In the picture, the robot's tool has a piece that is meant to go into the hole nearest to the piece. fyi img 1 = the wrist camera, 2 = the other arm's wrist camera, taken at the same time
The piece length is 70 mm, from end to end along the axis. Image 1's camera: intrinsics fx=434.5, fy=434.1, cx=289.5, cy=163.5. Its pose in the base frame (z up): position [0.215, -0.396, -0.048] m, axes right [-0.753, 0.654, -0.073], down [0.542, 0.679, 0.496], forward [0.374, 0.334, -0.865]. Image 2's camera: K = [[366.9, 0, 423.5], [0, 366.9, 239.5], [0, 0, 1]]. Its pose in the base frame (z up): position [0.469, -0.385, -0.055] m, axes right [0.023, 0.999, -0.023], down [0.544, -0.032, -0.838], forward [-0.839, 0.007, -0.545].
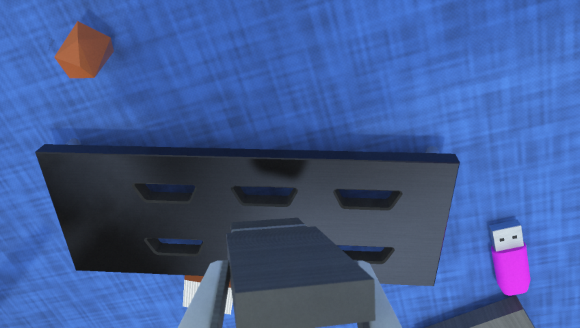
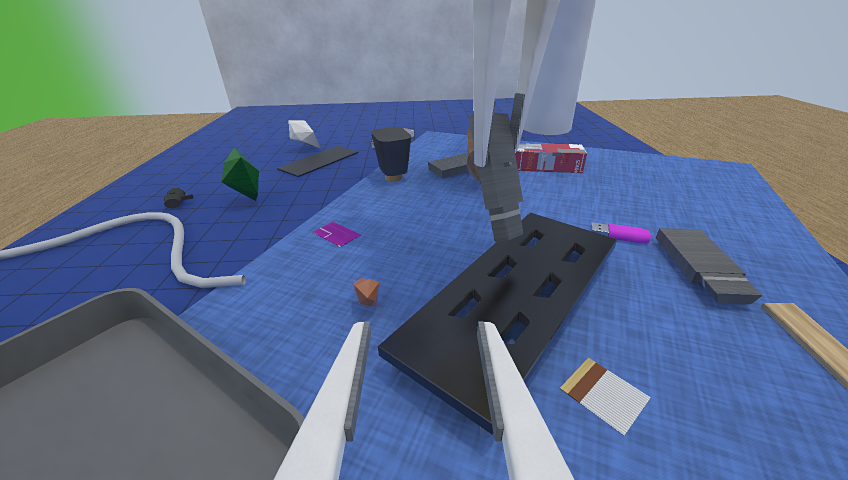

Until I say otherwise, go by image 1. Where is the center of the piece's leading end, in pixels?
(265, 230)
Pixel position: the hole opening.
(264, 196)
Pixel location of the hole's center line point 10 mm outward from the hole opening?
(261, 211)
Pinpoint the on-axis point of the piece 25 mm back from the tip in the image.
(275, 248)
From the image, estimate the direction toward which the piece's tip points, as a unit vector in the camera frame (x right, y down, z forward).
[-0.18, -0.07, 0.98]
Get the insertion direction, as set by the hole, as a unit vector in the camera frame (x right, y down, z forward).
[0.07, -0.50, 0.87]
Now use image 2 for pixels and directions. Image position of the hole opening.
(504, 267)
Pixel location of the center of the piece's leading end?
(510, 237)
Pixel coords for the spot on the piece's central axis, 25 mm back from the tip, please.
(503, 194)
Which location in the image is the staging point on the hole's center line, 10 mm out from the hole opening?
(505, 253)
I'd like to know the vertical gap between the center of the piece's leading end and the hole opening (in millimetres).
20.2 mm
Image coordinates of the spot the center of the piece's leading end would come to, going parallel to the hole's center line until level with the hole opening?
(507, 265)
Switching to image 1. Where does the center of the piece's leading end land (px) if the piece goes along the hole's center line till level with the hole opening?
(271, 198)
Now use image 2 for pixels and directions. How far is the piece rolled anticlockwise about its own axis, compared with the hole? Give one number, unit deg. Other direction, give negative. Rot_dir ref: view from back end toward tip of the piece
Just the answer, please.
0
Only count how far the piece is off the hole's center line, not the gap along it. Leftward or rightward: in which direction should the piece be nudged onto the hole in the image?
Leftward
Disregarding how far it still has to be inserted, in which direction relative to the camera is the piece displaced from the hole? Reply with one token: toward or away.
away
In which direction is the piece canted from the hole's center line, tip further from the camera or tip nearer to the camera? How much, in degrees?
nearer, 25°
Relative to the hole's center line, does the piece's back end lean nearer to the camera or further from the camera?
further
